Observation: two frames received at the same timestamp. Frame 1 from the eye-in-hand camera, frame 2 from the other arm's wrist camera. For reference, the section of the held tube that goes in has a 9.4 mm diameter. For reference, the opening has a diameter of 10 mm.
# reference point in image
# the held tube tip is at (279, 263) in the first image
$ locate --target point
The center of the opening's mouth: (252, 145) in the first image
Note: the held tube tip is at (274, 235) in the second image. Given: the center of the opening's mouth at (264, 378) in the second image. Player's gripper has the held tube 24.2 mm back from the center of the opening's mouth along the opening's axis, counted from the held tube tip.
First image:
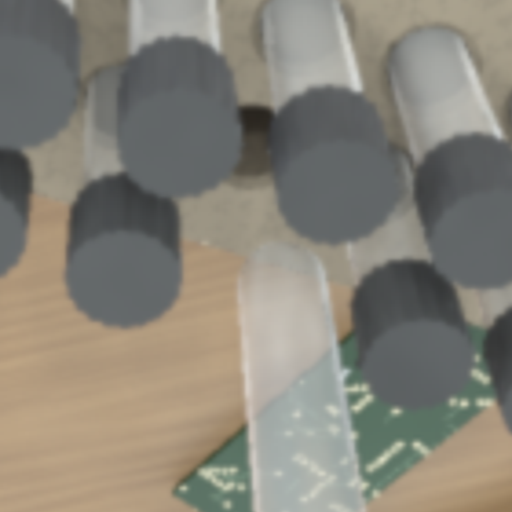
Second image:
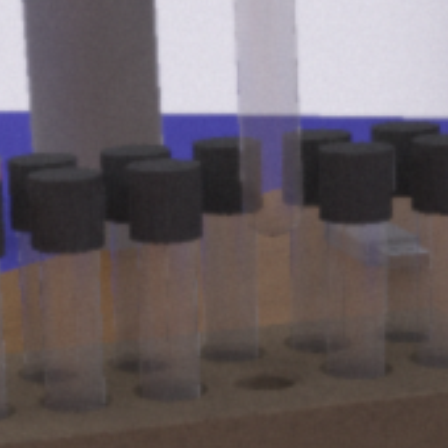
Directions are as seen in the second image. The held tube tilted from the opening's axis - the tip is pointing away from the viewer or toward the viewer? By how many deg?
Toward, 1°
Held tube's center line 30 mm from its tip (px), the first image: (300, 432)
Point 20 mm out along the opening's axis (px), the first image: (263, 233)
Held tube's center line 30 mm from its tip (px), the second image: (266, 48)
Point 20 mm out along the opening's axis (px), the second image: (262, 261)
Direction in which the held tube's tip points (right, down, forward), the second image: [0.08, 0.97, 0.21]
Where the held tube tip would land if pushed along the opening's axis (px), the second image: (275, 378)
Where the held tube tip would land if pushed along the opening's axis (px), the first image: (264, 154)
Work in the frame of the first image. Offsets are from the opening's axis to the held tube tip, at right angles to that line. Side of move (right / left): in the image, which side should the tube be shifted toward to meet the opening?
Left
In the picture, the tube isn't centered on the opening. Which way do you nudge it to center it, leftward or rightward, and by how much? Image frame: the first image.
Leftward, 1.3 mm
